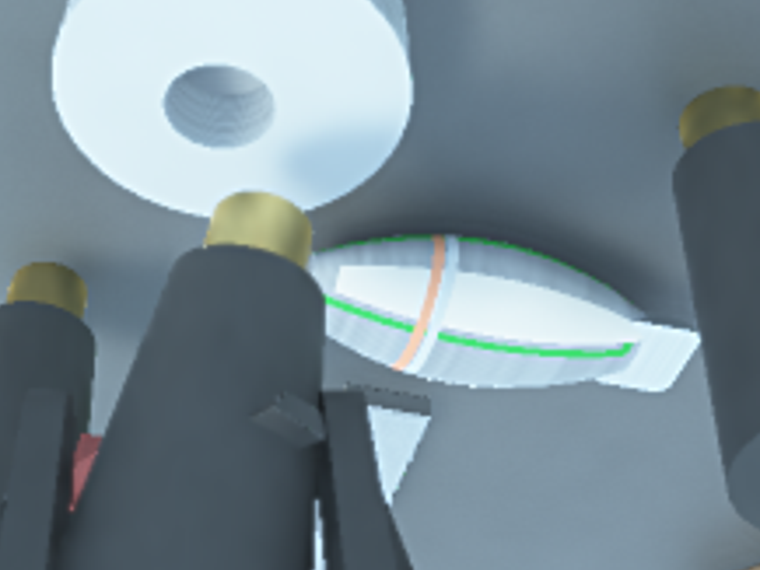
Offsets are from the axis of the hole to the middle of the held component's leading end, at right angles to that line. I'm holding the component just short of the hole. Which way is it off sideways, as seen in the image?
Right.
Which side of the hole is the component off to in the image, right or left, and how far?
Right, 7.1 mm
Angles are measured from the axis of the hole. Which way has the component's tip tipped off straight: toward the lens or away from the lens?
Toward the lens, by 5°.
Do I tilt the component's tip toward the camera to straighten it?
No.
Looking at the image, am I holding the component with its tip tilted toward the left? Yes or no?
No
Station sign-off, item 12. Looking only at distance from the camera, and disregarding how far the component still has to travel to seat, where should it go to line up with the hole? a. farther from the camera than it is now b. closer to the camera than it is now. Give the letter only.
b
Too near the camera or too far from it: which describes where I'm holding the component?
Too far from it.
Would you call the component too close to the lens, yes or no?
No
